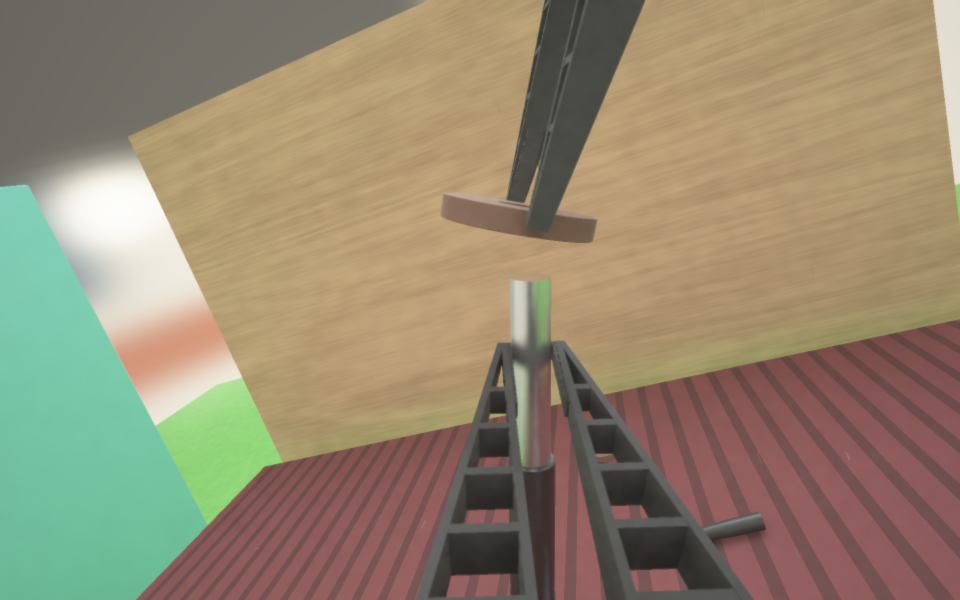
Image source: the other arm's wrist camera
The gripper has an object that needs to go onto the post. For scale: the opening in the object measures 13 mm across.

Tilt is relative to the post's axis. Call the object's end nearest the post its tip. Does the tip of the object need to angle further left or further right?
Further right
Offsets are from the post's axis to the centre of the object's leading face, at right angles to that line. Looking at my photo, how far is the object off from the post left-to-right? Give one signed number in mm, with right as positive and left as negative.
-4.1 mm
